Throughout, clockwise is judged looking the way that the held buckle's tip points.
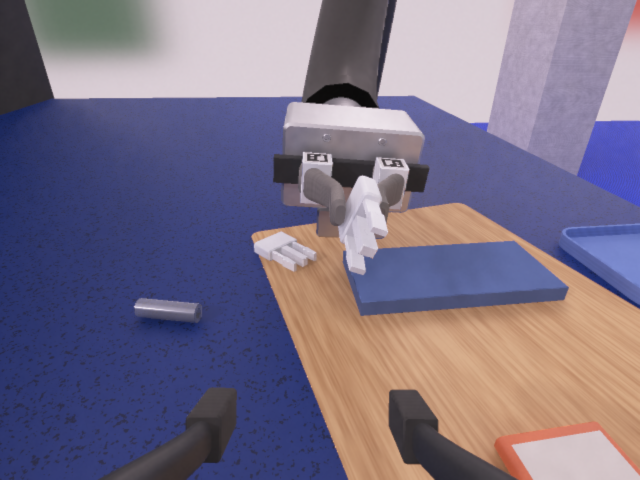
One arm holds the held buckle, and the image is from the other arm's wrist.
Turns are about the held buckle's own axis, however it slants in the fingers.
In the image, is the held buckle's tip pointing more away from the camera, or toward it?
Toward

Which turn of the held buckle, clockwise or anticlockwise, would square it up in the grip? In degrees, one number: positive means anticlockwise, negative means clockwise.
-17
